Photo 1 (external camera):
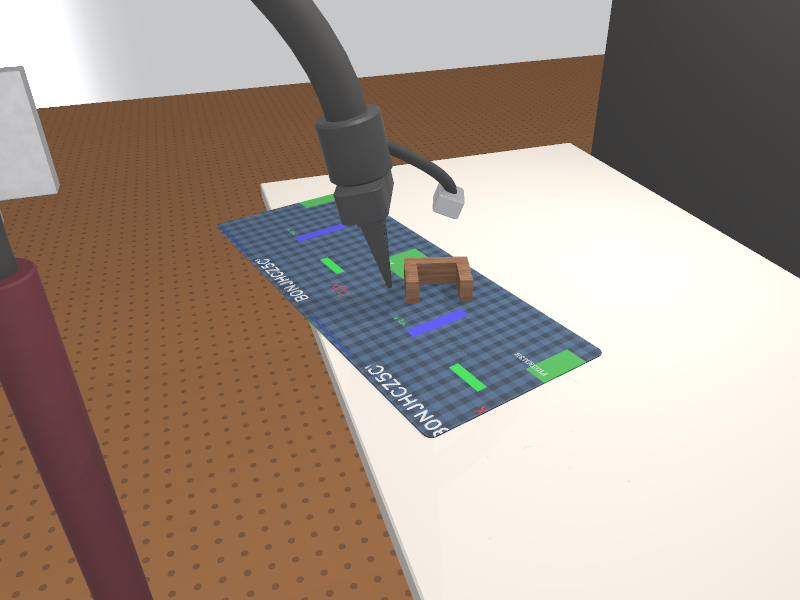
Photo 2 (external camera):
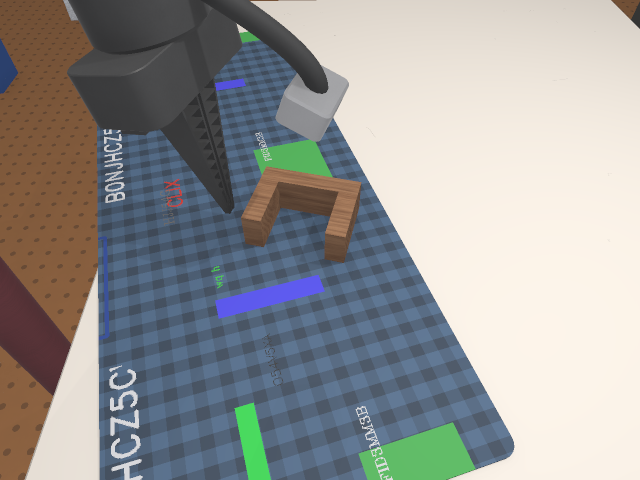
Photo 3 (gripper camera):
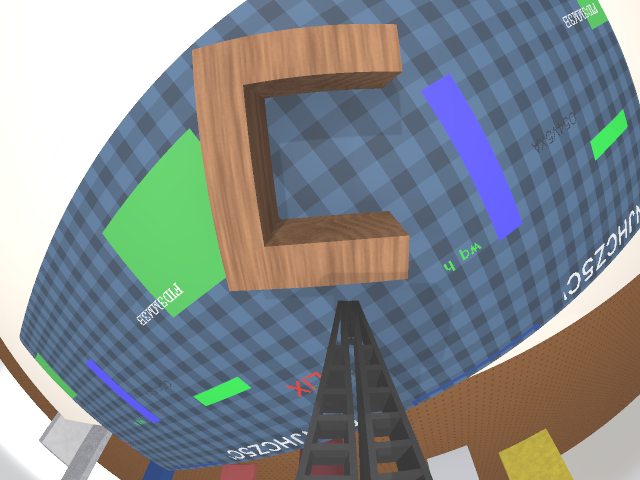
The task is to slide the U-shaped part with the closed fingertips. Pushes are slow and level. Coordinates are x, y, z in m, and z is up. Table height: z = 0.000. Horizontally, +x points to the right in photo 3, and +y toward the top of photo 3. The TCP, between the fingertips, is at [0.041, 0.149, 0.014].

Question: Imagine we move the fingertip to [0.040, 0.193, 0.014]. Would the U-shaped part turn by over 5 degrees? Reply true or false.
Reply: true
